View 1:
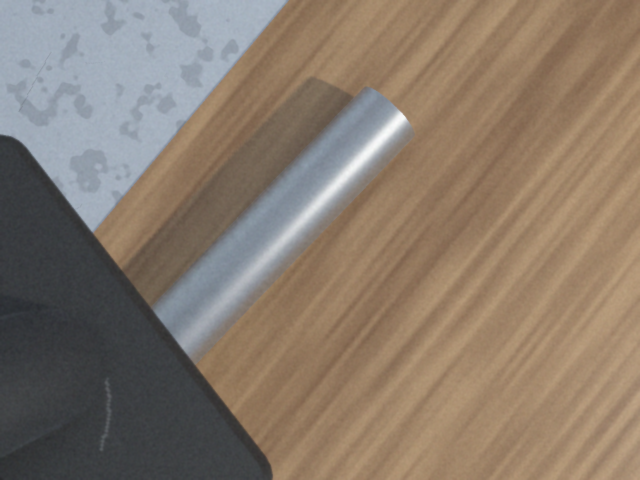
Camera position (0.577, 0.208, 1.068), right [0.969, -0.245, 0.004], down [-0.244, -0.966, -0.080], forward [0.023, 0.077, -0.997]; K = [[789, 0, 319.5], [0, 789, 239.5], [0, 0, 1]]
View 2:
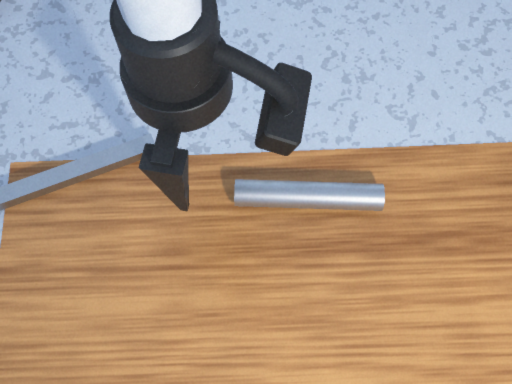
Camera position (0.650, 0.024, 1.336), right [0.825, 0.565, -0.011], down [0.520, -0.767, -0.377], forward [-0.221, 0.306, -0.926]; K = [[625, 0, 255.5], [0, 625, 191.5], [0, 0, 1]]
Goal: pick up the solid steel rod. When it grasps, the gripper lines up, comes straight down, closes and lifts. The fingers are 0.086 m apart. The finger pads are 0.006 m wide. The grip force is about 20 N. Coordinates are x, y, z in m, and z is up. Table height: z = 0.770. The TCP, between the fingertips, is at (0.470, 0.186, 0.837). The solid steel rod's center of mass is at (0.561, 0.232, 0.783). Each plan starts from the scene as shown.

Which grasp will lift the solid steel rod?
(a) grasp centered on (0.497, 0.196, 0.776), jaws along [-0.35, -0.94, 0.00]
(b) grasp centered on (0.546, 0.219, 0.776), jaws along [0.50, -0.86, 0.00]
(b)
